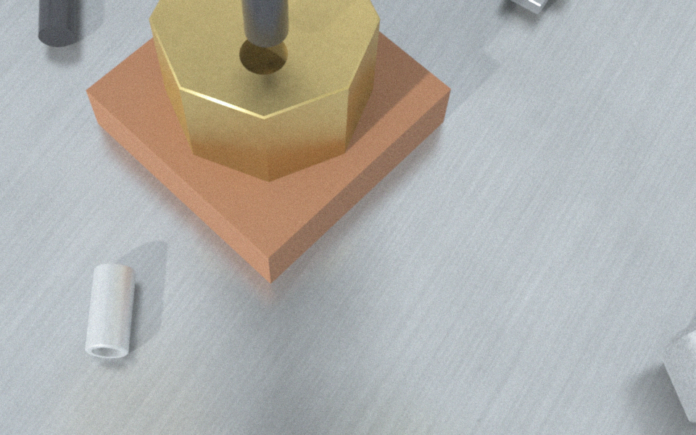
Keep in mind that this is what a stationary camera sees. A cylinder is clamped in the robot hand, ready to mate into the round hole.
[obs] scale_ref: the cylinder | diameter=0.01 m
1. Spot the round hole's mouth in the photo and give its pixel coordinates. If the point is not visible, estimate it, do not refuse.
[263, 54]

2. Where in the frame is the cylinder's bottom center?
[266, 28]

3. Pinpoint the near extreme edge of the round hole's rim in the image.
[265, 74]

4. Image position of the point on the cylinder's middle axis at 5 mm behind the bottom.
[265, 14]

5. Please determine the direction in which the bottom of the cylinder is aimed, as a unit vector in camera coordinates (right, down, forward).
[-0.04, 0.42, 0.91]

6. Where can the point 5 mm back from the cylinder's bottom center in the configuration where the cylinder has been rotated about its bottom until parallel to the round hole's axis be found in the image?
[265, 14]

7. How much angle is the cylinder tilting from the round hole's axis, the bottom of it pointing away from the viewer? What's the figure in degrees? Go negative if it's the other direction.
0

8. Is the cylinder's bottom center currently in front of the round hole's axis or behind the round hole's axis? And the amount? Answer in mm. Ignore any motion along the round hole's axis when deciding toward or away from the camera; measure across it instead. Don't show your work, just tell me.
behind, 0.3 mm

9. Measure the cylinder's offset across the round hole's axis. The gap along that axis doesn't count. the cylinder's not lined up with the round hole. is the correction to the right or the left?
to the left
